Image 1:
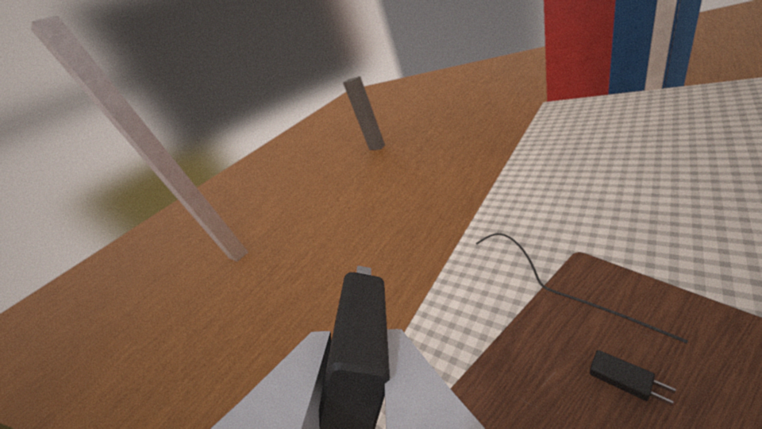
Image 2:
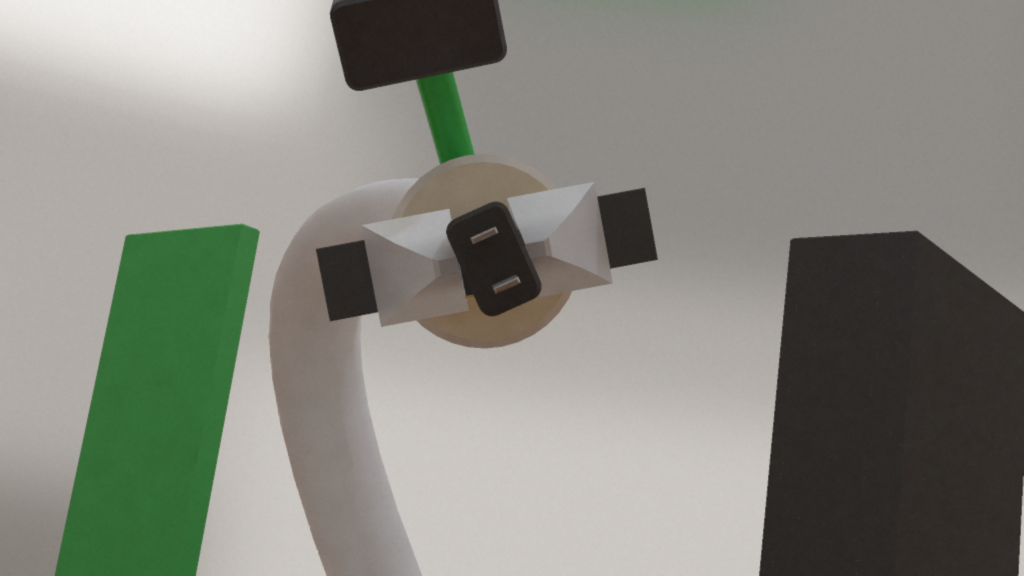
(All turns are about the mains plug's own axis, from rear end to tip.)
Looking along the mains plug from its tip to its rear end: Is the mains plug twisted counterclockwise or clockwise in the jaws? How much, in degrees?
14° counterclockwise

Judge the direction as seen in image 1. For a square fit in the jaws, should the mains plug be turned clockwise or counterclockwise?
counterclockwise
